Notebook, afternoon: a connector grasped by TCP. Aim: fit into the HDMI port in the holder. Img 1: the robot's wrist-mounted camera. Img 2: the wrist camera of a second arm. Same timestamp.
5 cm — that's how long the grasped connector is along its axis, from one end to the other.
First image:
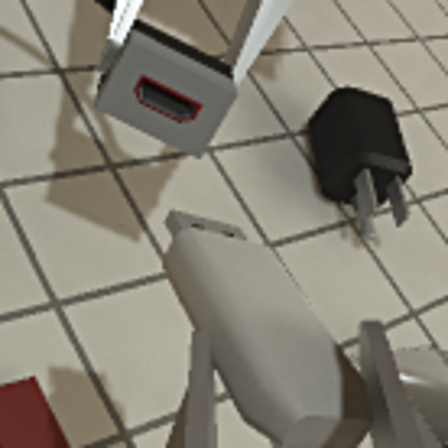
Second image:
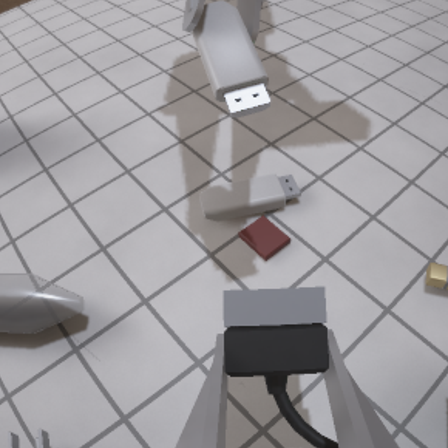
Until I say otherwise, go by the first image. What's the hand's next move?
Swing the connector's back end 15° left and 9° to the near side, pivoting on its tip. Turn it 2° clockwise, as seen from its back end. Shift the connector 4.5 mm left and 1.9 mm to the near side. Then slide it straight in.
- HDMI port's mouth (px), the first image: (166, 101)
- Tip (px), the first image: (199, 228)
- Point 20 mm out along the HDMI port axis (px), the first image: (167, 133)
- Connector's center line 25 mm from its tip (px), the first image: (254, 318)
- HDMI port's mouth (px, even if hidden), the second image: (272, 292)
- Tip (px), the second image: (251, 111)
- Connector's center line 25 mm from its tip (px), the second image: (228, 55)
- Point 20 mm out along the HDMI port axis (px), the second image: (270, 227)
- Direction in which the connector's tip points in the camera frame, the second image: [0.34, 0.90, -0.28]
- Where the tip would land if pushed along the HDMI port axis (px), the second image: (256, 292)
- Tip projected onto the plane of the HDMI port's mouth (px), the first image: (185, 107)
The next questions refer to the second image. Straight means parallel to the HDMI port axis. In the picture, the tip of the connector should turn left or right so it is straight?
left
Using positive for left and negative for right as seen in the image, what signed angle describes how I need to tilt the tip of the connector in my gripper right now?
18°
